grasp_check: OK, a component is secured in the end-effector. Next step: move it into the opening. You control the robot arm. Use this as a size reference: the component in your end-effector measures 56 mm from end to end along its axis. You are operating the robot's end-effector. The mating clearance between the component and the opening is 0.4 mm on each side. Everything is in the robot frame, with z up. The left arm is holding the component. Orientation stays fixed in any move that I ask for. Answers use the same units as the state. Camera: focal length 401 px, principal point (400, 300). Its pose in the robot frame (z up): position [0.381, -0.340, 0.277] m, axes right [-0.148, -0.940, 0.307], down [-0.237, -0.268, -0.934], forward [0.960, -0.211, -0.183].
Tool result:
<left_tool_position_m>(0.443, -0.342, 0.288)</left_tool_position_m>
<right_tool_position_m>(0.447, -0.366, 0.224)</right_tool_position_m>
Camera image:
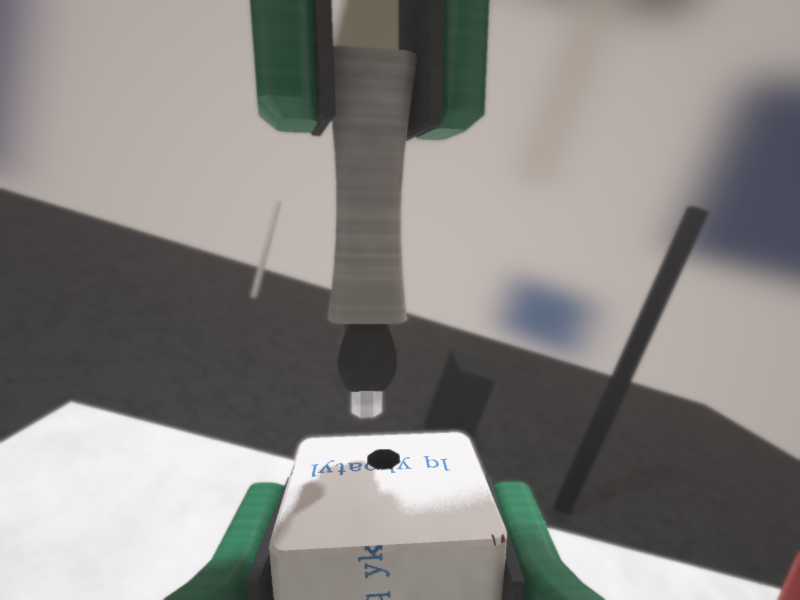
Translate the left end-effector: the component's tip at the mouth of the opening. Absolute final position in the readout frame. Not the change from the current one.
(0.443, -0.348, 0.279)
